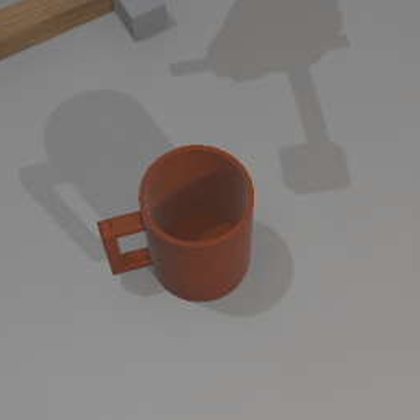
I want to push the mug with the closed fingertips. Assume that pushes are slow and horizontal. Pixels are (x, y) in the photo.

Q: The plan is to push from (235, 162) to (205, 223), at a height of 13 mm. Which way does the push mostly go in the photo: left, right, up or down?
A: down

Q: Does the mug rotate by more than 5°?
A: No
